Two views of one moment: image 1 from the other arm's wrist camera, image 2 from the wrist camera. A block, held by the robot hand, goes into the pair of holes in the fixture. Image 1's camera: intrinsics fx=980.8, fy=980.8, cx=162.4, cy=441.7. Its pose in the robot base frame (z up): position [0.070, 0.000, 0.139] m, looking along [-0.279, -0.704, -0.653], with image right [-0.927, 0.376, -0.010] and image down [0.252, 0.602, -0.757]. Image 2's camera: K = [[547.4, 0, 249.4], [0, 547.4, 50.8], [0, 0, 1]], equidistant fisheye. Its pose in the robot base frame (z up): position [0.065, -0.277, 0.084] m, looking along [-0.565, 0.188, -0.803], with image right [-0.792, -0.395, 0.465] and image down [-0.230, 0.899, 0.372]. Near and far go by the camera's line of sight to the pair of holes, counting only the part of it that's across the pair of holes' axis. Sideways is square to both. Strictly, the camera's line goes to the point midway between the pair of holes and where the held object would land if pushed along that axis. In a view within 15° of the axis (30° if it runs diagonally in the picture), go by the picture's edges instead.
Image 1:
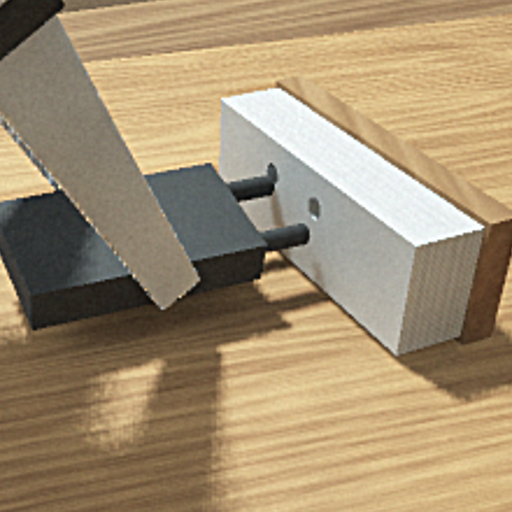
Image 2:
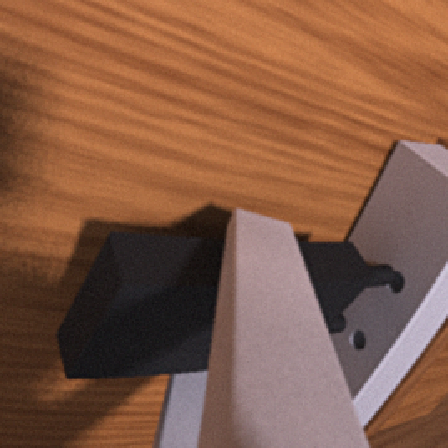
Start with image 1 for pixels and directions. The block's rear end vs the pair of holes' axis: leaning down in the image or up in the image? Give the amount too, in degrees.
Up, 2°

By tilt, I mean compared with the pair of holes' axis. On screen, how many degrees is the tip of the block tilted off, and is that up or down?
2°, down
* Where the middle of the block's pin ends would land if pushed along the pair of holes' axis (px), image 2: (365, 299)
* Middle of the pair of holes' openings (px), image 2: (376, 312)
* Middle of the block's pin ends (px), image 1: (288, 208)
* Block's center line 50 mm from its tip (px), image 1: (107, 245)
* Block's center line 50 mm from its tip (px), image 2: (200, 312)

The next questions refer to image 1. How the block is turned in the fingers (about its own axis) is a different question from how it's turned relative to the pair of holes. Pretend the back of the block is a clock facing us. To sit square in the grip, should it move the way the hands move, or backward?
It should move backward, 11°.

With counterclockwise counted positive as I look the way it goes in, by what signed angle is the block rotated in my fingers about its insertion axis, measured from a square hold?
-11°

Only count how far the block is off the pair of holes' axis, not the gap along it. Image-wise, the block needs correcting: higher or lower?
Higher

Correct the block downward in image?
No
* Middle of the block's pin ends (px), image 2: (363, 299)
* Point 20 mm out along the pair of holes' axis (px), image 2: (319, 323)

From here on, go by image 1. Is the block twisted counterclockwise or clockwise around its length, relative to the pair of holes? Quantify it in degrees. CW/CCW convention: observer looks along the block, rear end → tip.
Clockwise, 11°

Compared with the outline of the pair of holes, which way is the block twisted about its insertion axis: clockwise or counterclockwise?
It's twisted clockwise.

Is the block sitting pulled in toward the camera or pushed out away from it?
Pushed out away from the camera, 2.8 mm.

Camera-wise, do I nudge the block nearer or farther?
nearer
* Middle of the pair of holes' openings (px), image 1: (292, 190)
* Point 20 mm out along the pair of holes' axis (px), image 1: (224, 206)
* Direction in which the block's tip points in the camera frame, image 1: [0.93, -0.25, 0.28]

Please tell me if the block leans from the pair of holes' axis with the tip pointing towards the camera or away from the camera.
Towards

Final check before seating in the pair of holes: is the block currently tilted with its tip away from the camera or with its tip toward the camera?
It is tilted with its tip 3° toward the camera.
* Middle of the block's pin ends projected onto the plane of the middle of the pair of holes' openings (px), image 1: (290, 208)
